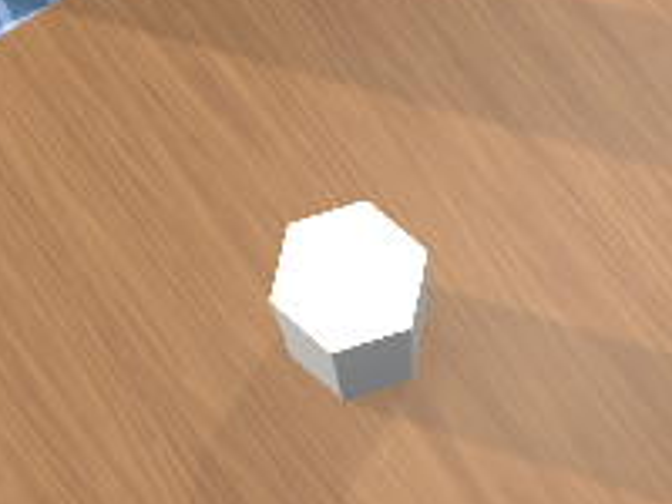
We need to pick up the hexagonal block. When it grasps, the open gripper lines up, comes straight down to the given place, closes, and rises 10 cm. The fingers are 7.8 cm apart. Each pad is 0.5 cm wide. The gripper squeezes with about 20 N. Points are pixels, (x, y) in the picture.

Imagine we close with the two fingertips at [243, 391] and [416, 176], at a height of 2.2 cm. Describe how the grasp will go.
It's held firmly, and lifts cleanly.
